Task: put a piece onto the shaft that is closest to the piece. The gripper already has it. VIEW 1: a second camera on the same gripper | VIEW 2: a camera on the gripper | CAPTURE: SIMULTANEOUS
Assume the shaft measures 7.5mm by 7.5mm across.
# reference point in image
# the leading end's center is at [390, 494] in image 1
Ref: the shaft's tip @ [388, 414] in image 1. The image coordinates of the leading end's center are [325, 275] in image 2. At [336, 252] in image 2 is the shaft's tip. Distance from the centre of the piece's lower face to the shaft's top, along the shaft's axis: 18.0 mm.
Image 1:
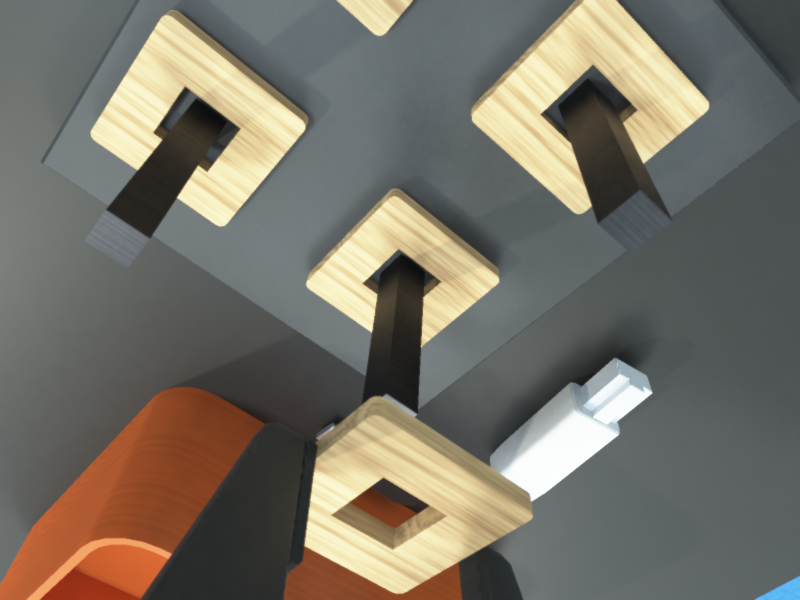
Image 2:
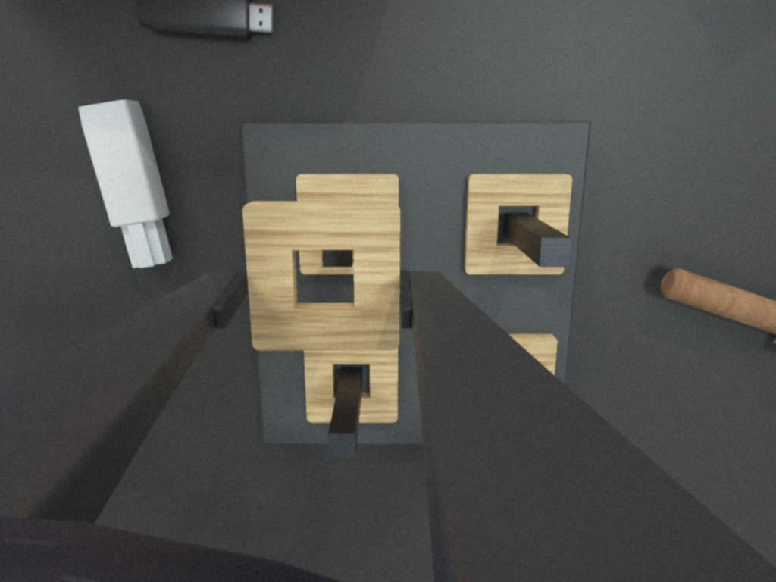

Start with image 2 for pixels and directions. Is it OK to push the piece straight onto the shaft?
Yes. It's lined up and straight, so slide it straight on.
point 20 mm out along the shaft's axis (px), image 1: [380, 505]
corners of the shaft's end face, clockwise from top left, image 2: [321, 238], [351, 238], [351, 267], [322, 267]
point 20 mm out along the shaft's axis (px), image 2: [328, 271]
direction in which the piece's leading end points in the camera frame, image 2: [0.00, -0.28, 0.96]
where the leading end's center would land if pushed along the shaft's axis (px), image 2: [333, 257]
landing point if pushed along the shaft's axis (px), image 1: [397, 413]
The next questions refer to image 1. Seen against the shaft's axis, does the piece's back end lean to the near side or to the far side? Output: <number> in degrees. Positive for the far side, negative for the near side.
0
